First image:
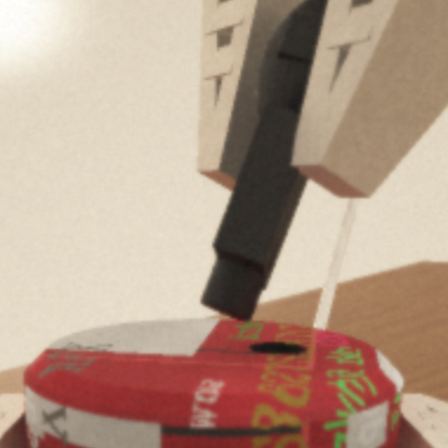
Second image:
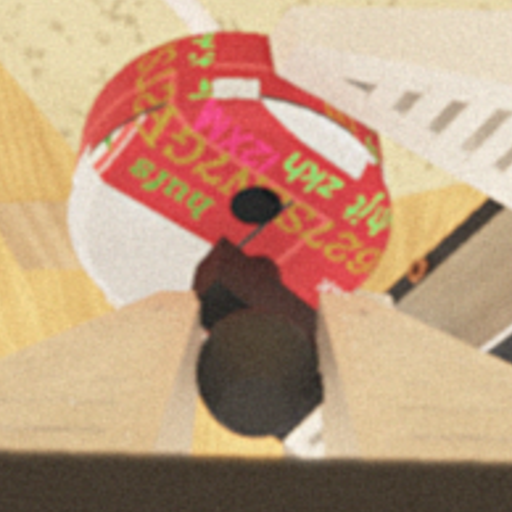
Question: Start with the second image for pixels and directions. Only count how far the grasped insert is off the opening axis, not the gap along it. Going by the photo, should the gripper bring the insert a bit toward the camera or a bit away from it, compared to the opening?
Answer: A bit toward the camera, 7.4 mm.

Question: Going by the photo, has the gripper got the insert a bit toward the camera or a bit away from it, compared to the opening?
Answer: A bit away from the camera, 7.4 mm.

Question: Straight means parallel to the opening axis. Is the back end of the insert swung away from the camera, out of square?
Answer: No

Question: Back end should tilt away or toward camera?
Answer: away
